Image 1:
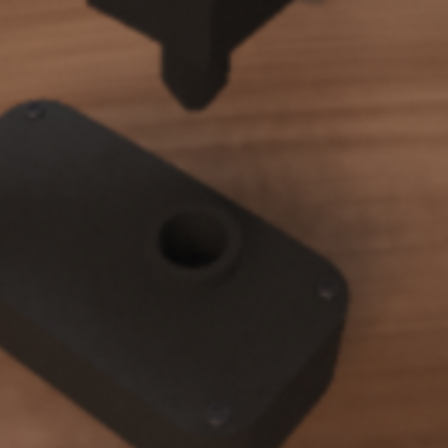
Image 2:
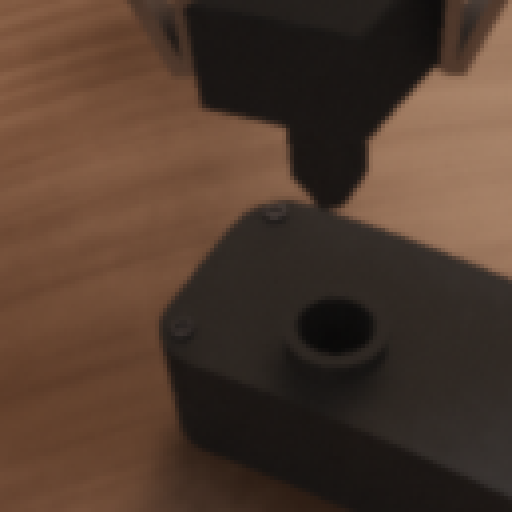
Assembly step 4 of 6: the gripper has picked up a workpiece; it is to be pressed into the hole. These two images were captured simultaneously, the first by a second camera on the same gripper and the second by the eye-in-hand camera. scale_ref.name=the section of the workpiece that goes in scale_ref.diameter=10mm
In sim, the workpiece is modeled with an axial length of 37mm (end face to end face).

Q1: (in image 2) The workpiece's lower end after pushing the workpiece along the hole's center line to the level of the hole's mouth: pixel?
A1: (331, 340)

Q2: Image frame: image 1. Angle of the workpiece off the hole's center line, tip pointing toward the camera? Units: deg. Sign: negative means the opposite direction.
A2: -2

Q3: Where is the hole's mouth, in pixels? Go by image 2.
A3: (335, 325)

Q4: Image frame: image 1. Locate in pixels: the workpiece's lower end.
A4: (194, 101)

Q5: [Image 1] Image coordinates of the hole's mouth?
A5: (192, 239)

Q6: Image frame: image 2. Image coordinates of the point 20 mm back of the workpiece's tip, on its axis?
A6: (323, 88)

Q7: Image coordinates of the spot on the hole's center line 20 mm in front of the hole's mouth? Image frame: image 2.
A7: (336, 242)

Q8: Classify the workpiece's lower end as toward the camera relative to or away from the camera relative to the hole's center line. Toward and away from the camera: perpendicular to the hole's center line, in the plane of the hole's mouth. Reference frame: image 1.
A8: away

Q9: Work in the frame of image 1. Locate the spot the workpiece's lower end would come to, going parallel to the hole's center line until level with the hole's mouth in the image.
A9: (200, 226)

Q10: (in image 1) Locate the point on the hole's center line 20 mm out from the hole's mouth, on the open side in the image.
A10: (188, 166)

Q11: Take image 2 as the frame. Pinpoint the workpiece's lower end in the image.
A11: (331, 200)
